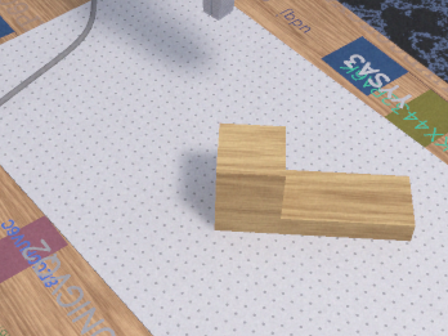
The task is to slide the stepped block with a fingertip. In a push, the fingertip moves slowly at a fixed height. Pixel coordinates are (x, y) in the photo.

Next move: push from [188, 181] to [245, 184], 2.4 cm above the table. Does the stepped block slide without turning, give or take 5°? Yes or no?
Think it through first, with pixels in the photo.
In the photo, it goes mostly right.
The center of mass is at [284, 188].
The push's line passes through the center of mass.
Pushing right, through the center of mass, slides it with almost no turn.
Answer: Yes
